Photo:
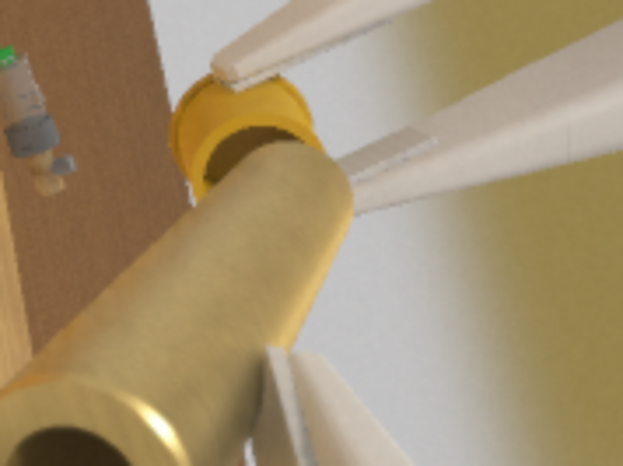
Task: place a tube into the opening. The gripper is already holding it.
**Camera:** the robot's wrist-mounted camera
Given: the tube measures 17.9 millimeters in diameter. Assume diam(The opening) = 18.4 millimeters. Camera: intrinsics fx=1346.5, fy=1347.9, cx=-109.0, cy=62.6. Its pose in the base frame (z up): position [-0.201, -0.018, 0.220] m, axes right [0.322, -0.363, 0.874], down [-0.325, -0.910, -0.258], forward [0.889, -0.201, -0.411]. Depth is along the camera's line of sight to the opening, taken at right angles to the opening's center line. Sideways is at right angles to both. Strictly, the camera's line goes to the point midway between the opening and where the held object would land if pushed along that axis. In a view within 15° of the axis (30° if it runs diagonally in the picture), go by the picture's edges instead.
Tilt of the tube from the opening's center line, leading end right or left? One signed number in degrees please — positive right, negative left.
12

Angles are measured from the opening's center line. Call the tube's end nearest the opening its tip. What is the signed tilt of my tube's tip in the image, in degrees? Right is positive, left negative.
12°

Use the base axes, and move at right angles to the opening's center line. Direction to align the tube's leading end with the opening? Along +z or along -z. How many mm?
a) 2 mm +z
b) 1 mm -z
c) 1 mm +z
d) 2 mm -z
d

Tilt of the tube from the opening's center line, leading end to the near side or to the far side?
far side

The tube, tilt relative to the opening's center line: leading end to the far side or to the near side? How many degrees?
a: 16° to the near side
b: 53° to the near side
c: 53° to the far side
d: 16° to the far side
d

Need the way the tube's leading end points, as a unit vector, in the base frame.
[0.97, -0.24, 0.01]

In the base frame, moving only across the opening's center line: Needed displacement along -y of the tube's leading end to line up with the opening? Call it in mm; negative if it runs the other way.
5

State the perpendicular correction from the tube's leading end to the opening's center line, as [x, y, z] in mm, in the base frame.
[-0.5, -5.3, -2.0]
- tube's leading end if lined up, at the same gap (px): (286, 238)
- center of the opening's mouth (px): (260, 178)
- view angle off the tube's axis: 14°
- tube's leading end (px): (289, 202)
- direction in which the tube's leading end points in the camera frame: [0.41, -0.10, 0.91]

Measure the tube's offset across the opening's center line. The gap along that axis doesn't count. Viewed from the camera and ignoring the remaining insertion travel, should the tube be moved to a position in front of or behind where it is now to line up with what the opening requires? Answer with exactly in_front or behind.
behind

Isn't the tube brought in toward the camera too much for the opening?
Yes
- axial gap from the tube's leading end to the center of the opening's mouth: 26 mm
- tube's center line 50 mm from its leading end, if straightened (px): (365, 365)
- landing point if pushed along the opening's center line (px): (262, 145)
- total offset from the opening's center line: 6 mm
